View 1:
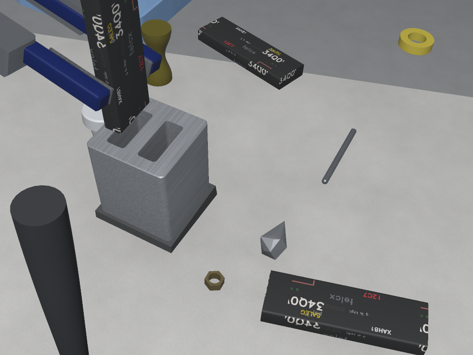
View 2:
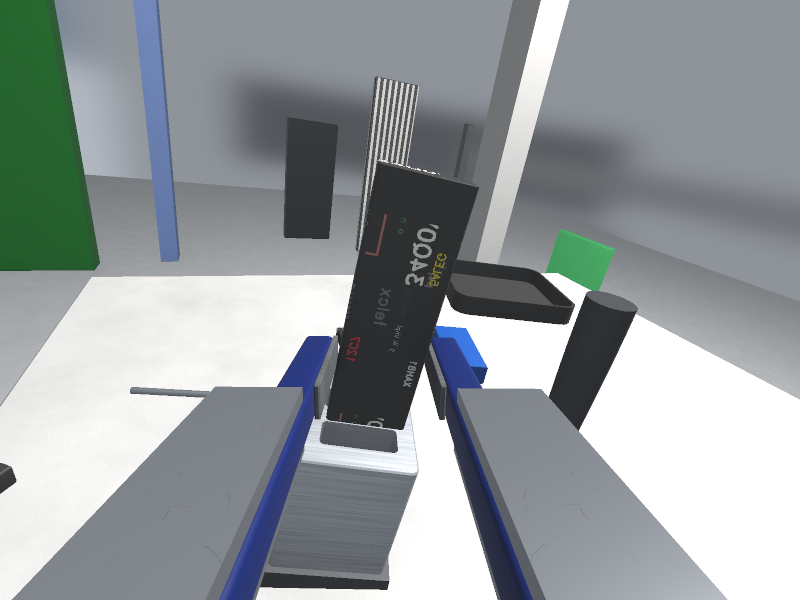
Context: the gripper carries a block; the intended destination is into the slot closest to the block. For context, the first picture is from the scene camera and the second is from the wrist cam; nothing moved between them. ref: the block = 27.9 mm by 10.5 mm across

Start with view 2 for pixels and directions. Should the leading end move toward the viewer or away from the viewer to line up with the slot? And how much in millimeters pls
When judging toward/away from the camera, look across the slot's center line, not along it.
away, 0.1 mm

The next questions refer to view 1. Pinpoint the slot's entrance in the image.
[130, 127]

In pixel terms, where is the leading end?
[127, 114]

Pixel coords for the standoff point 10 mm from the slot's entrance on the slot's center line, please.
[128, 114]

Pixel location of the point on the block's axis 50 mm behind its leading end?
[115, 38]

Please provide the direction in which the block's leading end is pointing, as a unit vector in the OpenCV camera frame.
[-0.02, 0.64, 0.77]

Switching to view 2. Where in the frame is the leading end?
[365, 415]

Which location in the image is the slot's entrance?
[359, 436]

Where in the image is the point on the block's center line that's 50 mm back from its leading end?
[397, 291]

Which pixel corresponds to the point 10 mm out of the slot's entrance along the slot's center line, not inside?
[364, 416]

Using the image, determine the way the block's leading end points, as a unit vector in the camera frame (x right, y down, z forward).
[-0.23, 0.89, 0.39]

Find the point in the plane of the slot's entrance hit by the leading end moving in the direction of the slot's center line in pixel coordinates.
[360, 436]

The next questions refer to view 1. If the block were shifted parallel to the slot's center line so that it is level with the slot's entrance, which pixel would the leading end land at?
[129, 127]
